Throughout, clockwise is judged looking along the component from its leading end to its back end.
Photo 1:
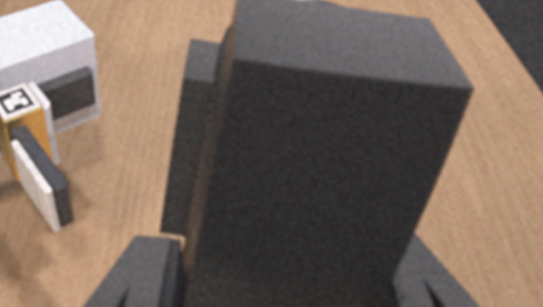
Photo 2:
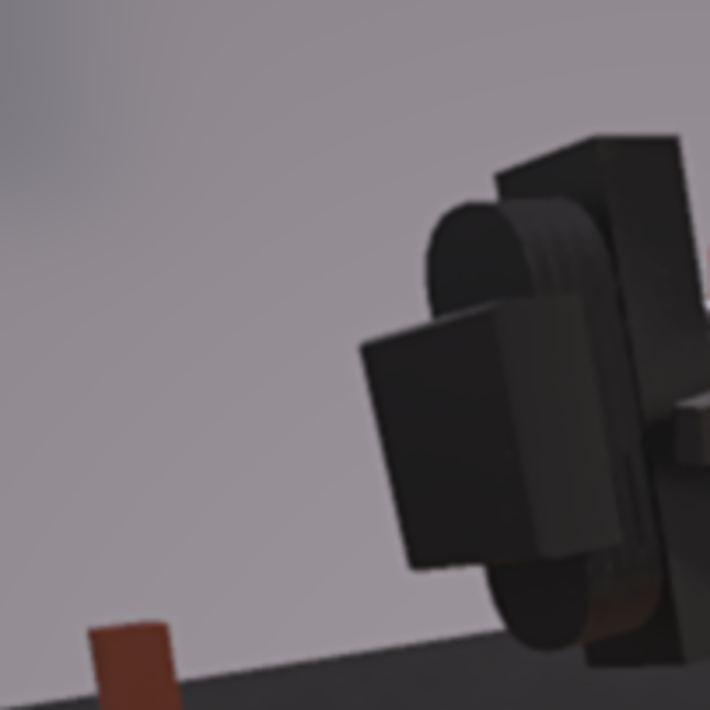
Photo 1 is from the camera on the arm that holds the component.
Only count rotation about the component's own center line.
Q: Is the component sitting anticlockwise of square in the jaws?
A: yes
